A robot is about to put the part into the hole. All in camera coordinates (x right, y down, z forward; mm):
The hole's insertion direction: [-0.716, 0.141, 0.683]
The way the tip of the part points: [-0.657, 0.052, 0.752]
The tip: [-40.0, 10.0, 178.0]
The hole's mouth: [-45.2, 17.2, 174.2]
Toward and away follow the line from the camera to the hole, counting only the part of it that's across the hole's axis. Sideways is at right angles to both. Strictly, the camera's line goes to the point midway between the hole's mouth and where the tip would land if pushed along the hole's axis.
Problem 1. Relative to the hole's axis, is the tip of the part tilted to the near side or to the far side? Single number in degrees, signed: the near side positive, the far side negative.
-6

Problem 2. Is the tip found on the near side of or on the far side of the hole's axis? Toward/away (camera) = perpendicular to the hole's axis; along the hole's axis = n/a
far side

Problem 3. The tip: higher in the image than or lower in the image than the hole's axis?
higher

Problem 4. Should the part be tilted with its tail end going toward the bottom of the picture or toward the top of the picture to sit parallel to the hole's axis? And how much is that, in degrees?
5° up
